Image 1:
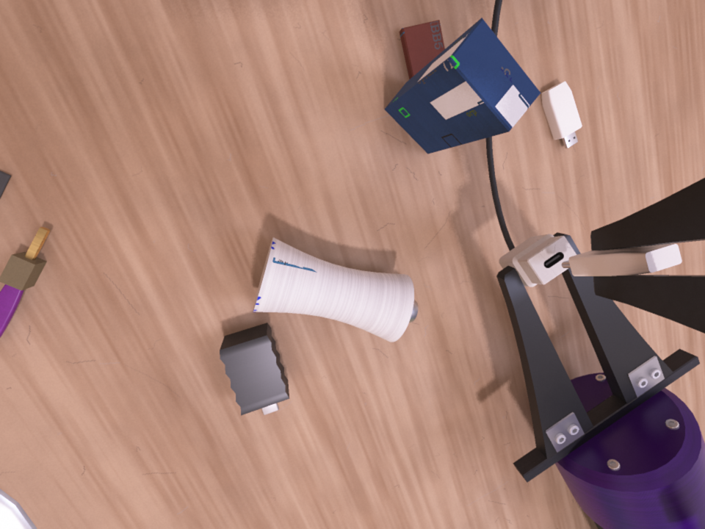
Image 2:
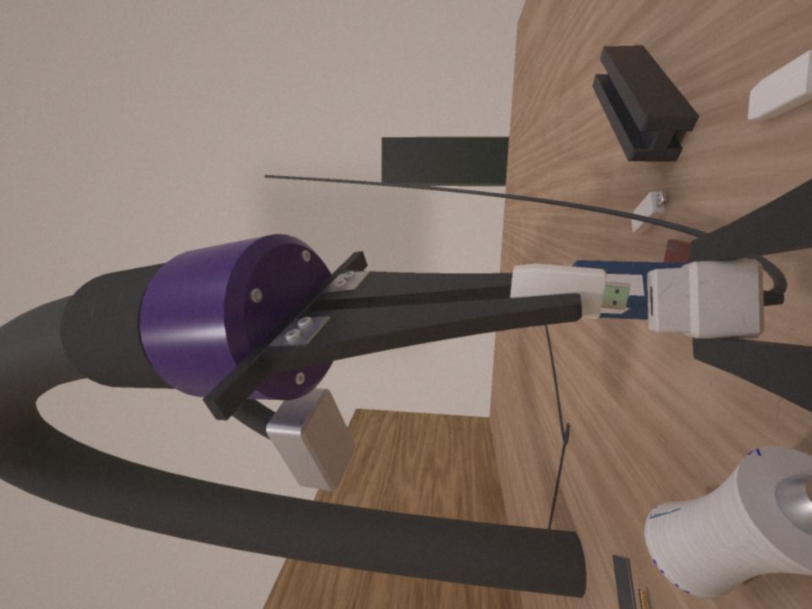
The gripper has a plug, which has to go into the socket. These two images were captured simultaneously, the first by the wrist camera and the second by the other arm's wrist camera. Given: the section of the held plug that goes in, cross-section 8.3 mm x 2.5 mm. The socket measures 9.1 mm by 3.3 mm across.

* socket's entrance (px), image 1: x=553, y=260
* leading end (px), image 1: x=570, y=263
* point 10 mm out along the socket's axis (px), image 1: x=570, y=259
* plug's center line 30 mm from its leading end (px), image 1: x=651, y=258
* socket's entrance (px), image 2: x=651, y=301
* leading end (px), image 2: x=627, y=297
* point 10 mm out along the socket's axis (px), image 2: x=613, y=301
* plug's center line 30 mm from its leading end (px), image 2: x=523, y=286
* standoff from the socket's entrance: 6.5 mm
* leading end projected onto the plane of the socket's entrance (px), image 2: x=653, y=296
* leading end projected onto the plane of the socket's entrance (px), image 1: x=559, y=263

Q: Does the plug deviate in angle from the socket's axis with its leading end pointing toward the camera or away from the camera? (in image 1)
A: toward

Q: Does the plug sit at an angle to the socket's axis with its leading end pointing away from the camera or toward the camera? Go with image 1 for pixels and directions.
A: toward

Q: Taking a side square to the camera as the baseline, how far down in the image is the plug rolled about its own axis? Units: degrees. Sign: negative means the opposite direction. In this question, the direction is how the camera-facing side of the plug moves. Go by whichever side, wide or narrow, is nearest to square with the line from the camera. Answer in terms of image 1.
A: 12

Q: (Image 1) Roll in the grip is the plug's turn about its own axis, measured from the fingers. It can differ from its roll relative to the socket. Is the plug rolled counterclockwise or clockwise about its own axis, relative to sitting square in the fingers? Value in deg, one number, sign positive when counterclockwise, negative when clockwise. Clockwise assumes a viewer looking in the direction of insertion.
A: 12

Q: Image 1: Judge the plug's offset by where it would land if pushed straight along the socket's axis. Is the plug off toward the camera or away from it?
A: away

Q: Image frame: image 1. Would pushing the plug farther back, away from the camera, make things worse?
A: Yes

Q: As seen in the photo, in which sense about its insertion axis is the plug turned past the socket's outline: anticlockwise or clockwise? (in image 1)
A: clockwise

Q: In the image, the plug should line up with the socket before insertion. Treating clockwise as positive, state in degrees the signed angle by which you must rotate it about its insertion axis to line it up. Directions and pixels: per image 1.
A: -19°

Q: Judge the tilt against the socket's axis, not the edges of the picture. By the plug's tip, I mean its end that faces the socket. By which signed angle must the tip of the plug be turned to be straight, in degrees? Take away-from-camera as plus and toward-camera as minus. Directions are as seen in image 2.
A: -3°

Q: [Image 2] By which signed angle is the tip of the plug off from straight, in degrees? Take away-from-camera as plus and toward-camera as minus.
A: +3°
